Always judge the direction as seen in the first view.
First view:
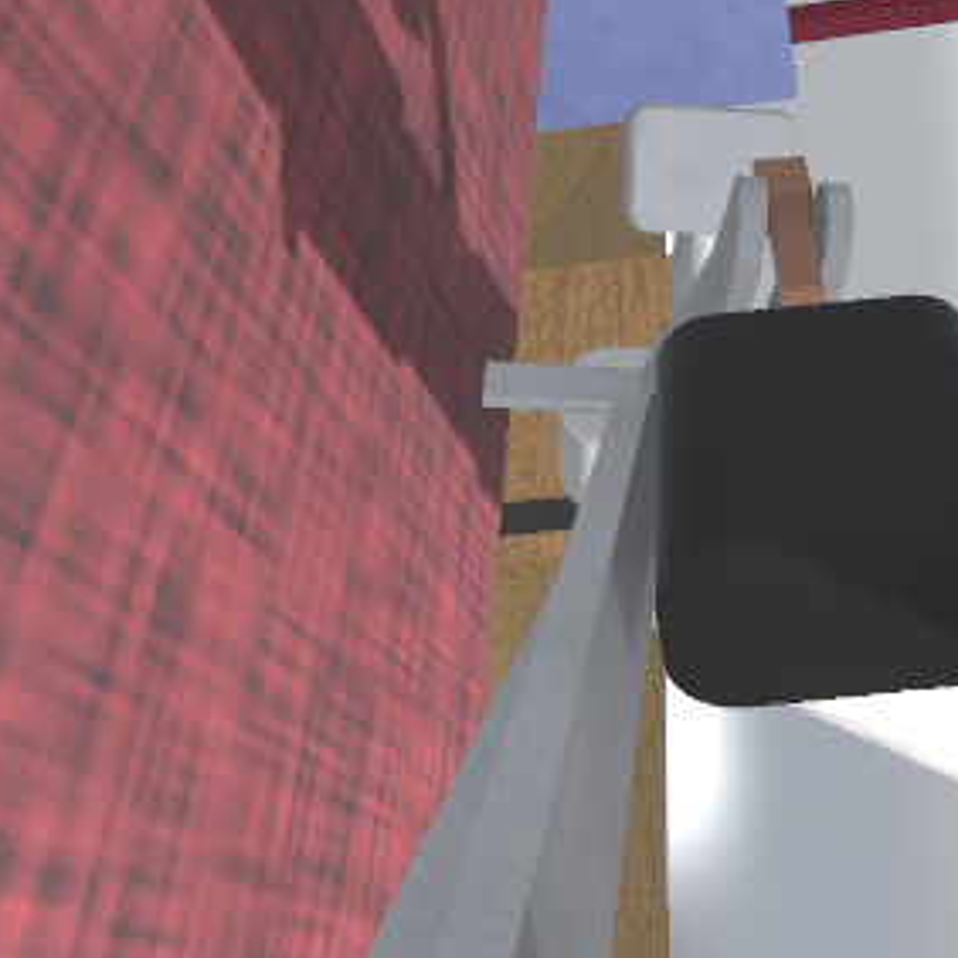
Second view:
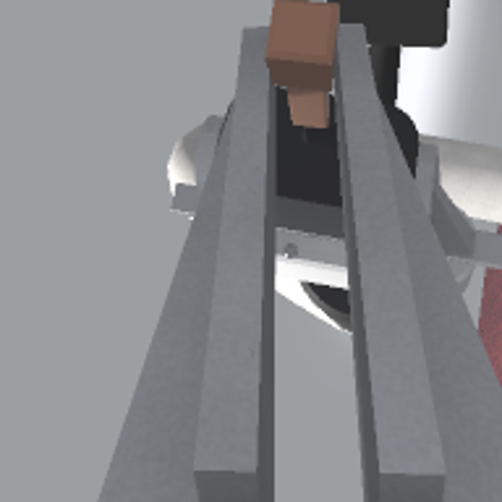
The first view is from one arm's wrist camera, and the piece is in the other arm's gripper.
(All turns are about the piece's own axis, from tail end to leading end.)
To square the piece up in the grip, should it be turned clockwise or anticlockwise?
Clockwise
